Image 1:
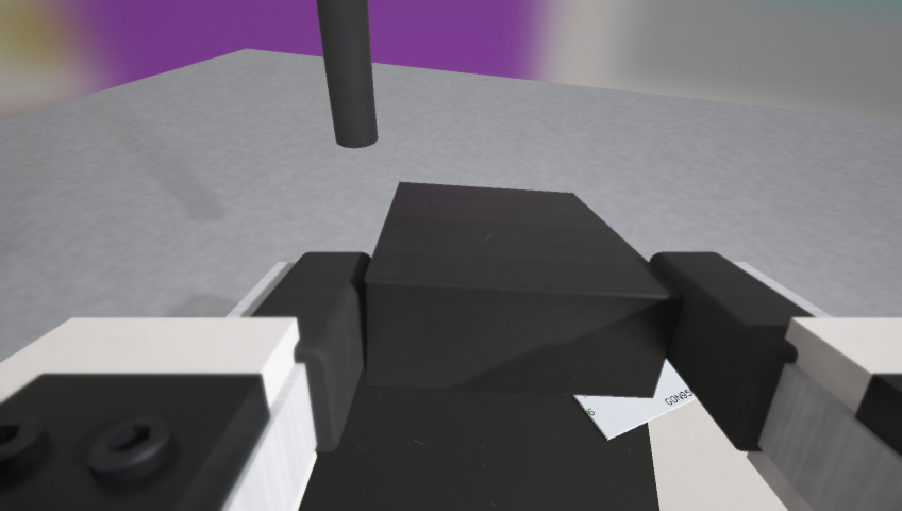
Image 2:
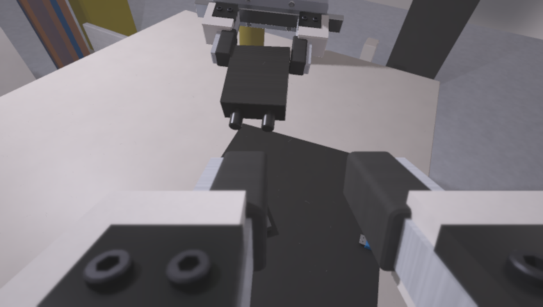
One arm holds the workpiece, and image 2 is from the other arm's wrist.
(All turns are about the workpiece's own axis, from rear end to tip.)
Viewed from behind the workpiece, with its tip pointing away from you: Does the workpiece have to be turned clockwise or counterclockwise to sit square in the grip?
Counterclockwise
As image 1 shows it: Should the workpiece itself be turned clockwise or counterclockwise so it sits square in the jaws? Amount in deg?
Counterclockwise, 4.1 deg
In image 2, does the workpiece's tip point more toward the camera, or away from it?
Toward
